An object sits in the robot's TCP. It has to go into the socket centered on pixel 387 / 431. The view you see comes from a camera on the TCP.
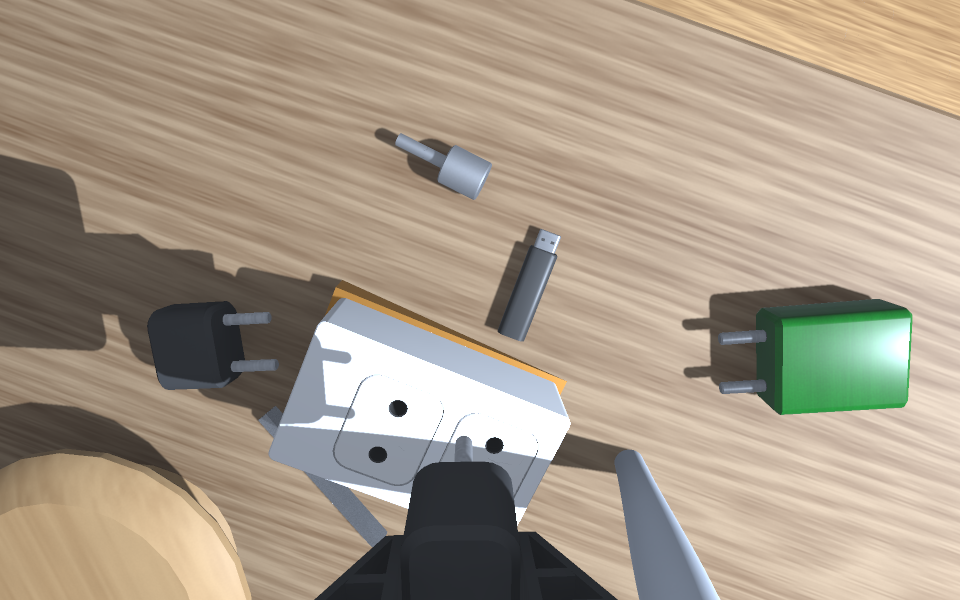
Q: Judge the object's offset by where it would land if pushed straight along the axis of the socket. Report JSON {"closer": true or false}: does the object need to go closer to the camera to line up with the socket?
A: {"closer": false}
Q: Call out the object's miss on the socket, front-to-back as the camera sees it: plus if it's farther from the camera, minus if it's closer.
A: -14.2 mm
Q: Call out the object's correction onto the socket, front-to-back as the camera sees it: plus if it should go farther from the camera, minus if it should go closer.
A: +14.2 mm
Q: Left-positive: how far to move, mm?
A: 24.3 mm
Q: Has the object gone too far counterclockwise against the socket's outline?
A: Yes
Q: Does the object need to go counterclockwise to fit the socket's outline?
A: No
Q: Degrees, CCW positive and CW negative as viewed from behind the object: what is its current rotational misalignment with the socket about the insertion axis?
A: 24°
